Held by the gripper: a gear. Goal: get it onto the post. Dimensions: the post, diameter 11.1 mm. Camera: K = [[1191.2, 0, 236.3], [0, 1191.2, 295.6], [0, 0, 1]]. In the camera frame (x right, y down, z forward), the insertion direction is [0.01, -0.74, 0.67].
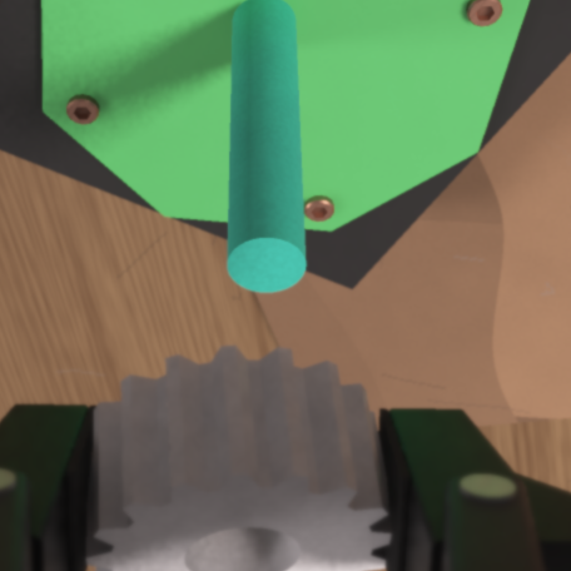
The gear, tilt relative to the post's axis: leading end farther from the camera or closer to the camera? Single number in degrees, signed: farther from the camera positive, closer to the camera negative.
-2
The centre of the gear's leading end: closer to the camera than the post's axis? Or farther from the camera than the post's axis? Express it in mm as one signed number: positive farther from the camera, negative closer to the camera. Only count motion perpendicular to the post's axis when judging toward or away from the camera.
-17
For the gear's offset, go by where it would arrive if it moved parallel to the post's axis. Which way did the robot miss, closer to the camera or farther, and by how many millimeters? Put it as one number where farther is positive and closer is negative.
-17 mm
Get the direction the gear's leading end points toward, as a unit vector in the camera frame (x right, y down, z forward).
[-0.07, -0.76, 0.64]
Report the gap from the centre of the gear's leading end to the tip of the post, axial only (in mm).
41 mm
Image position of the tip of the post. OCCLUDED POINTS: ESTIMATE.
(266, 265)
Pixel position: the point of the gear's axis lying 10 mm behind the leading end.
(239, 516)
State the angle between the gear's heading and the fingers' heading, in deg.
35 degrees
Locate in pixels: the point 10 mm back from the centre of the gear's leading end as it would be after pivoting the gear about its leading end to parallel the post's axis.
(230, 514)
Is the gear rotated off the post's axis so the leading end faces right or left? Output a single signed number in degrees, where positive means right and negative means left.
-5
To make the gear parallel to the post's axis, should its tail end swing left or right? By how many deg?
Left, 5 degrees
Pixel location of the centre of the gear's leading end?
(232, 433)
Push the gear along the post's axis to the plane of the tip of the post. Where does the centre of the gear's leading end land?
(236, 172)
